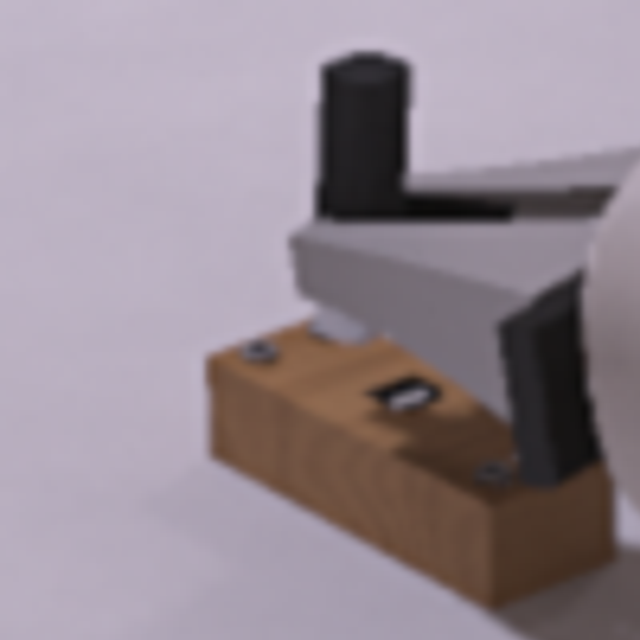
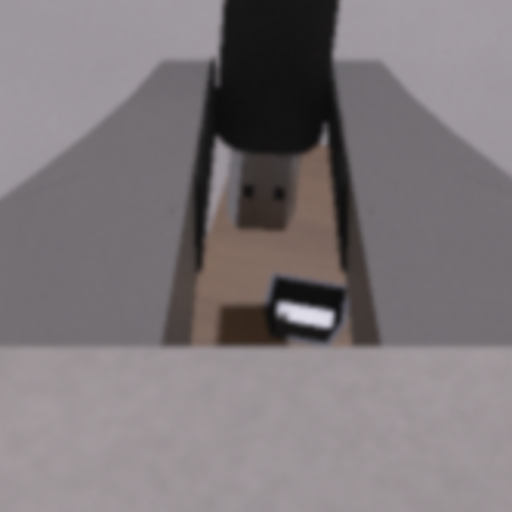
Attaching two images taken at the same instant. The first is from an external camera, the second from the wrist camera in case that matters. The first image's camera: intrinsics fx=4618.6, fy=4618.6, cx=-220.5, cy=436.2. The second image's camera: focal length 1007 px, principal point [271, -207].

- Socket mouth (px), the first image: [407, 393]
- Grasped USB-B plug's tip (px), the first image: [354, 333]
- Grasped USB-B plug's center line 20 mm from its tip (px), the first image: [360, 200]
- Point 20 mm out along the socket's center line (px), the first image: [407, 265]
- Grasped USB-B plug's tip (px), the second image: [260, 208]
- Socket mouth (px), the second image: [305, 309]
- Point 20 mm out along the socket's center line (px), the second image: [311, 171]
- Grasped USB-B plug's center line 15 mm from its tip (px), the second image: [270, 103]
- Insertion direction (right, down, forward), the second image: [-0.02, 0.93, 0.35]
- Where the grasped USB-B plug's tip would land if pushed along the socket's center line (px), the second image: [258, 273]
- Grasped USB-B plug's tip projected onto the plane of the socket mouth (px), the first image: [355, 397]
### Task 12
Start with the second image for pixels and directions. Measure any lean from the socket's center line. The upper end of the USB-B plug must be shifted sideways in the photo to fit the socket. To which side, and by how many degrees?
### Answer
Left, 3°
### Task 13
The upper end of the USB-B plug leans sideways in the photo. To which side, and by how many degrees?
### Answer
Right, 3°
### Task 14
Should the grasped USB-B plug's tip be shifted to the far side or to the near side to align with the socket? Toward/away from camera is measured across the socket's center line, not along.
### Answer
Near side
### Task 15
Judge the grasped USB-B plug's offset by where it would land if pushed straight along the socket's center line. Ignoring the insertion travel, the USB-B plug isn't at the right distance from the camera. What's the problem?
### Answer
It's too far from the camera.
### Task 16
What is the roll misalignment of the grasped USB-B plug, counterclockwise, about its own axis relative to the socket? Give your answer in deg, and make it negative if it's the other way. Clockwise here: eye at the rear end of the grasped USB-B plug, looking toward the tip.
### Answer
+11
